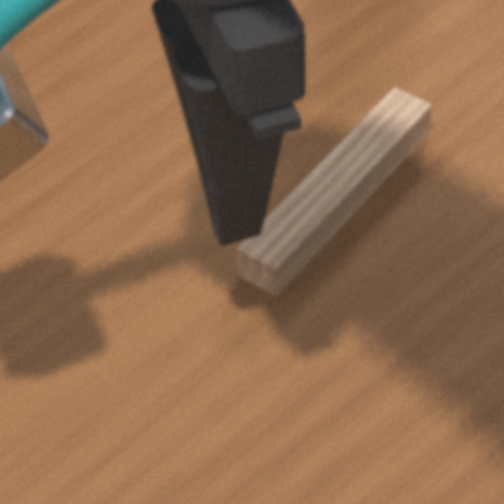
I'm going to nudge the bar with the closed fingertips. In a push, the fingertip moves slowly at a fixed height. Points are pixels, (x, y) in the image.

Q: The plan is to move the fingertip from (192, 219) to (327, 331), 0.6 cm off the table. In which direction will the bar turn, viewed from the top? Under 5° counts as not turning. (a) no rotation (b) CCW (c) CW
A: b
